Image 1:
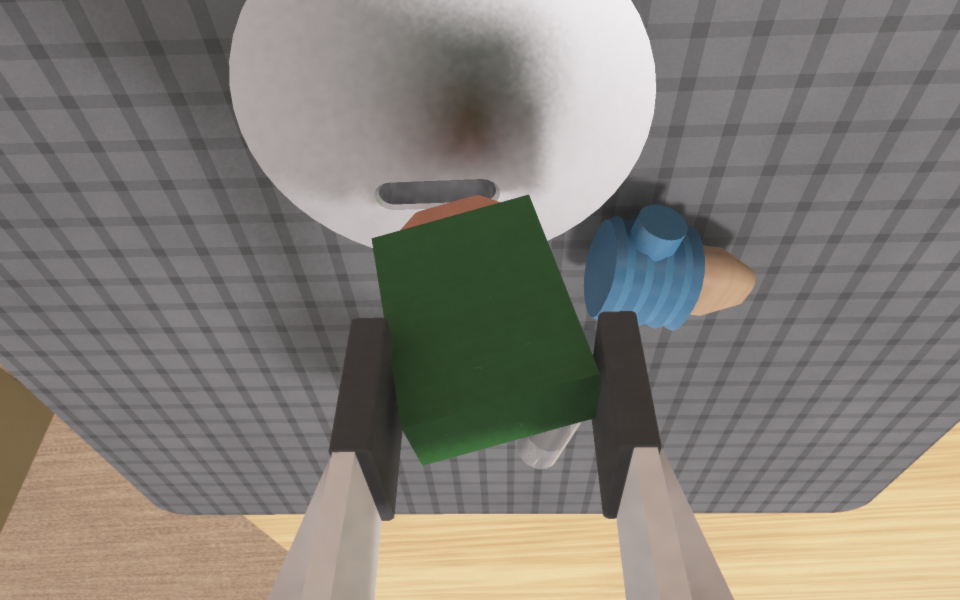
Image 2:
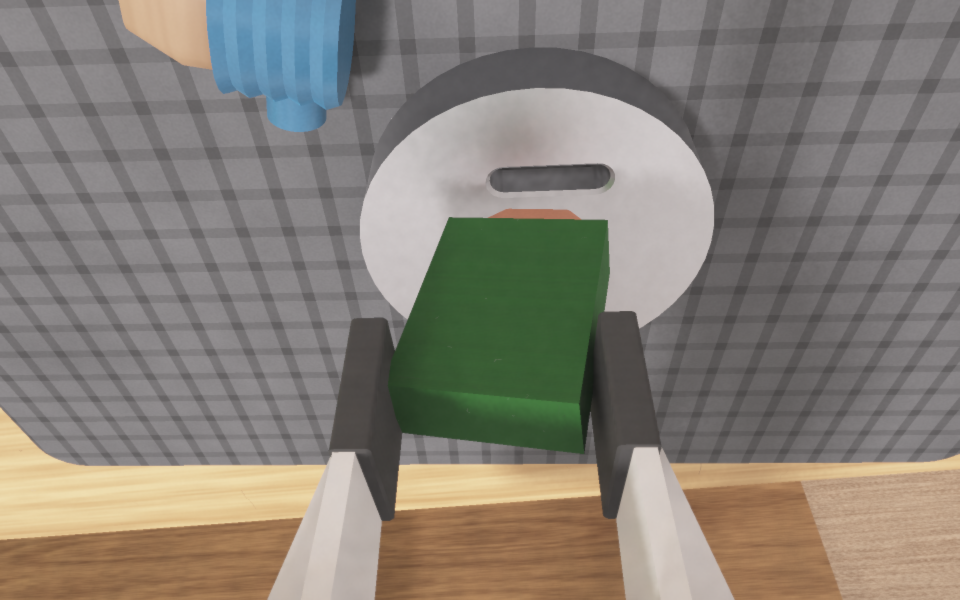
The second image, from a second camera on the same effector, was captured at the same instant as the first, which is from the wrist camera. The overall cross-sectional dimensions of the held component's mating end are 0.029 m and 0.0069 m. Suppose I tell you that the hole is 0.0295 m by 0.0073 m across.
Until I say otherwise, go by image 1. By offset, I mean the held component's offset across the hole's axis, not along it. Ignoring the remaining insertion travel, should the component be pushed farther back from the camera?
Yes.
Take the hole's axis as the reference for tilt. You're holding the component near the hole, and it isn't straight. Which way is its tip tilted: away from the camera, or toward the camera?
away
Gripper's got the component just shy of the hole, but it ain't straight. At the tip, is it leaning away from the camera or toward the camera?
Away
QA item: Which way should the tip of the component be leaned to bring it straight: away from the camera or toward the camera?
The tip should be leaned 2° toward the camera.
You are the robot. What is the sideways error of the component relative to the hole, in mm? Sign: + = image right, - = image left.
+3.0 mm
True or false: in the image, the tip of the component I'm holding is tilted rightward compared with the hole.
False
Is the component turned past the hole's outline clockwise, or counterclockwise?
counterclockwise
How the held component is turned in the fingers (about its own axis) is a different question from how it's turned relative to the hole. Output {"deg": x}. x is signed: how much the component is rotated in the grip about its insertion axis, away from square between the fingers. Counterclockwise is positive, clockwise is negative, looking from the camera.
{"deg": 7}
